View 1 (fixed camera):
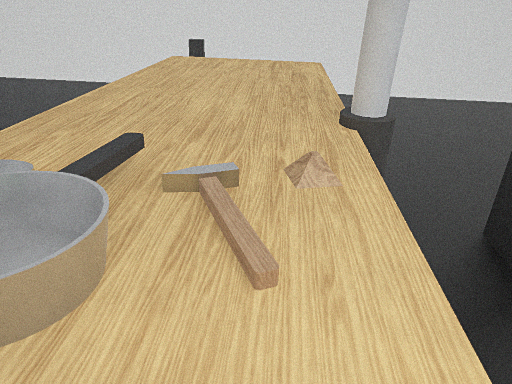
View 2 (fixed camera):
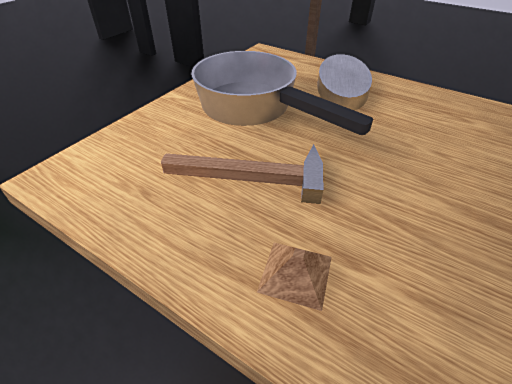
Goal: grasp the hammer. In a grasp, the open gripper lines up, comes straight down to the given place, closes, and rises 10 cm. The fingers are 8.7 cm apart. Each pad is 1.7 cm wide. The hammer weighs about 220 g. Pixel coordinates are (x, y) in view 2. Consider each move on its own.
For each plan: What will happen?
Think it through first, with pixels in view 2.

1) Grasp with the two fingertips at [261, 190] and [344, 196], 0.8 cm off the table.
Way in: clear.
The fingers overlap it by 1.3 cm from their tips.
Width at the pads: 2.1 cm
Once gripped, the pads press on it head-on.
Weight: about 220 g
Center of mass: [302, 175], 2.9 cm horizontally from the middle of where it's gripped
The pads can hold that.
Answer: It's held firmly, and lifts cleanly.

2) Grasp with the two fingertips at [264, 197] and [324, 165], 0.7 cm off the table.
Way in: clear.
The fingers overlap it by 1.3 cm from their tips.
Width at the pads: 4.8 cm
Once gripped, the pads press on it about 35° from head-on.
Weight: about 220 g
Center of mass: [302, 175], 0.7 cm horizontally from the middle of where it's gripped
The pads can hold that.
Answer: It's held firmly, and lifts cleanly.

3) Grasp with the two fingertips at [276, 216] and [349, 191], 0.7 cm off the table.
Way in: clear.
The fingers overlap it by 1.3 cm from their tips.
They meet a corner or a slope.
That's too steep for friction to hold.
Answer: It slips out as the fingers close.

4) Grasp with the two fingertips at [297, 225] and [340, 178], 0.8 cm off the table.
Way in: clear.
The fingers overlap it by 1.2 cm from their tips.
They meet a corner or a slope.
That's too steep for friction to hold.
Answer: It slips out as the fingers close.

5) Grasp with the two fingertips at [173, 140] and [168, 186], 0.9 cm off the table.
Way in: clear.
The fingers overlap it by 0.6 cm from their tips.
Width at the pads: 2.1 cm
Once gripped, the pads press on it about 10° from head-on.
Weight: about 220 g
Center of mass: [302, 175], 15.1 cm horizontally from the middle of where it's gripped
That's more twist than the pads can resist.
Answer: It swings in the fingers, since they grip too far from its center of mass.
